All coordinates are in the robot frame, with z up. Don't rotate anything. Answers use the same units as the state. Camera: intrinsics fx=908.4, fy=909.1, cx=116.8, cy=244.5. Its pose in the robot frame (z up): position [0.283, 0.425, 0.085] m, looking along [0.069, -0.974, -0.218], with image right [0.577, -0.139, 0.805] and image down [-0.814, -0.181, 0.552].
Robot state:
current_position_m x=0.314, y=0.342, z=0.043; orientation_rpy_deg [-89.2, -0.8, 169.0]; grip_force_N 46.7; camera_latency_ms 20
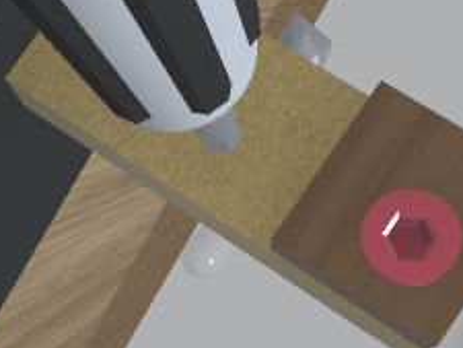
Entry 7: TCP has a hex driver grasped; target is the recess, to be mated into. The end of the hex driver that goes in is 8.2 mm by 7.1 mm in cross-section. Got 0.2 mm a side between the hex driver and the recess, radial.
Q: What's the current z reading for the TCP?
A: 0.043
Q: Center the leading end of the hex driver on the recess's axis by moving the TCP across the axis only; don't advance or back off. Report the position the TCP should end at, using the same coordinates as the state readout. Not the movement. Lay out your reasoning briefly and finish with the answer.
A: Now at x=0.314, y=0.342, z=0.043
Move by x=0.004, y=0.000, z=0.040
x: 0.314 + 0.004 = 0.318
y: 0.342 + 0.000 = 0.342
z: 0.043 + 0.040 = 0.083
So: x=0.318, y=0.342, z=0.083
